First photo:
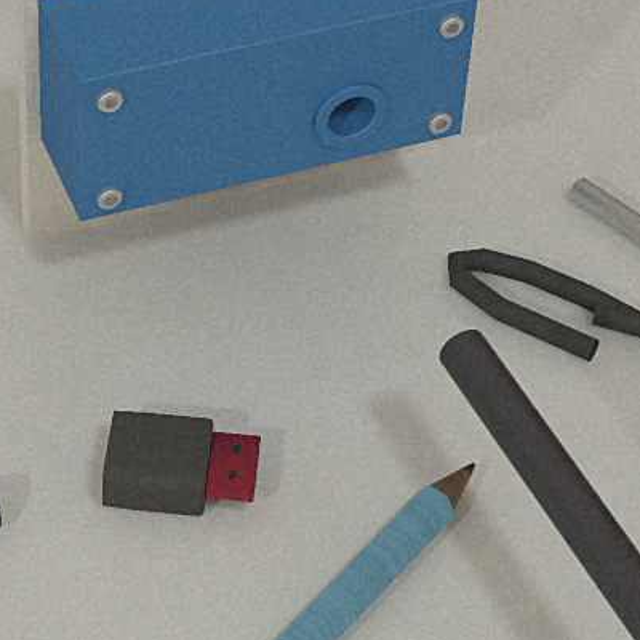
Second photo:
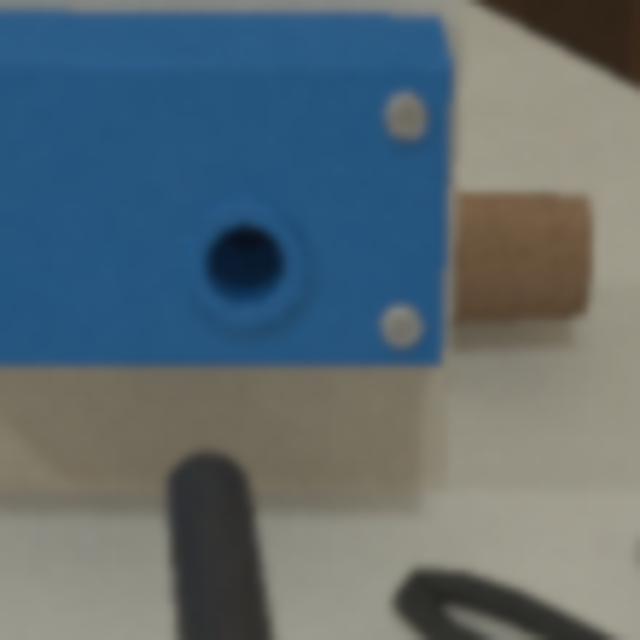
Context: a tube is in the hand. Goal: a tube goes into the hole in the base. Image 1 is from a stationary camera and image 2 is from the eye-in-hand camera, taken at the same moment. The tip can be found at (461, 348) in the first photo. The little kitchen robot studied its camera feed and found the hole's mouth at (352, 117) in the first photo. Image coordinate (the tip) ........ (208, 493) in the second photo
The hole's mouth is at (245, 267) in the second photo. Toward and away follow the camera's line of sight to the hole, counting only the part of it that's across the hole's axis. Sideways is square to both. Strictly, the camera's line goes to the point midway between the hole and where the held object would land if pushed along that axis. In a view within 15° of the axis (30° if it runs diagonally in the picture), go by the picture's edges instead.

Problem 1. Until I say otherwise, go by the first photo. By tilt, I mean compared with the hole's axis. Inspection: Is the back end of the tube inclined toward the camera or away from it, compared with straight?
The back end is inclined 2° away from the camera.
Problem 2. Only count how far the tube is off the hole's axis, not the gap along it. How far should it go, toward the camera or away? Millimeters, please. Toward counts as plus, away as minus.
+2 mm
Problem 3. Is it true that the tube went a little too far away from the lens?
Yes
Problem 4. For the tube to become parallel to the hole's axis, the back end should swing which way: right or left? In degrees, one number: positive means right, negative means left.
-4
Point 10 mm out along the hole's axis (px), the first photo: (372, 151)
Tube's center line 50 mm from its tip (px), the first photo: (604, 549)
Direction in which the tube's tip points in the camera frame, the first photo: [-0.42, -0.65, 0.64]
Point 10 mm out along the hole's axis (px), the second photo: (244, 294)
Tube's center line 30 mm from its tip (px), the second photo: (223, 626)
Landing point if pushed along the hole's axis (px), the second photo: (220, 296)
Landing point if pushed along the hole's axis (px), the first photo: (335, 135)
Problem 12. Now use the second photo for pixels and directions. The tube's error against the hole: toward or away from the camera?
Away
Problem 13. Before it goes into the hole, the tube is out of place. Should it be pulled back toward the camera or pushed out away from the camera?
Pulled back
